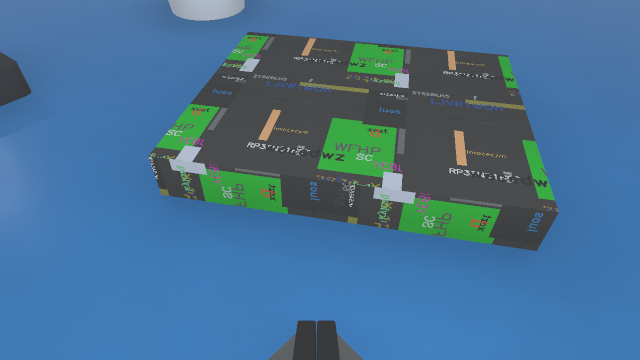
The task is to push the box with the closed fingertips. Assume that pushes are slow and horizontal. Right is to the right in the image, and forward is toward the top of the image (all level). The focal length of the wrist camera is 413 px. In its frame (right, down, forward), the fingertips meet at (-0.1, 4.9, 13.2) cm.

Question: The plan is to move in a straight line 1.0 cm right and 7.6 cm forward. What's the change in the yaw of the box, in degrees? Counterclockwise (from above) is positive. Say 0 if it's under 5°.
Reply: 0

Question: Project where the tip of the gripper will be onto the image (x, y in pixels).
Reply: (338, 175)
